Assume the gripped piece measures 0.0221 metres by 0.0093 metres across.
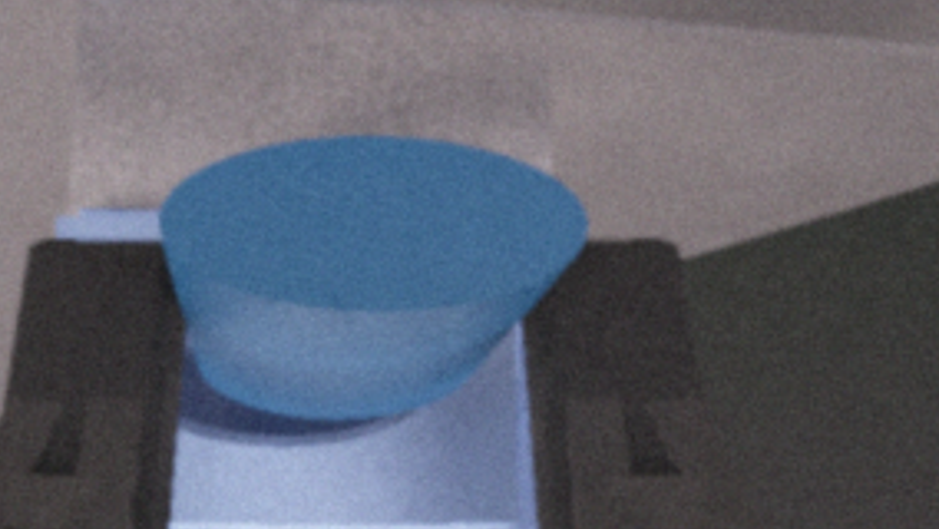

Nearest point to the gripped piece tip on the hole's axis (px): [279, 362]
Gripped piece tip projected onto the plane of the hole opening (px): [336, 368]
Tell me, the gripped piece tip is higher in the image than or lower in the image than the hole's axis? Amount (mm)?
Higher, 0.1 mm
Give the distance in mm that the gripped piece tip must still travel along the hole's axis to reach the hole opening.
Hard to tell from nearly end-on: probably 0 to 14 mm. A look from the side would settle it.
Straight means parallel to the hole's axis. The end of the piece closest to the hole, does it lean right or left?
It leans left.
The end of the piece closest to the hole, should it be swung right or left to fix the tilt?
It should be swung right.
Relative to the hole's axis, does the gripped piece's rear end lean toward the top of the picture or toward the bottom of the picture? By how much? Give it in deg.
Up, 1°
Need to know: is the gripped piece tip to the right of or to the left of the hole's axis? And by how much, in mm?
Right, 4.5 mm
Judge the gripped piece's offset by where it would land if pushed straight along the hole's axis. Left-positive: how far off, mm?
-4.5 mm
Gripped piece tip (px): [336, 361]
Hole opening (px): [282, 369]
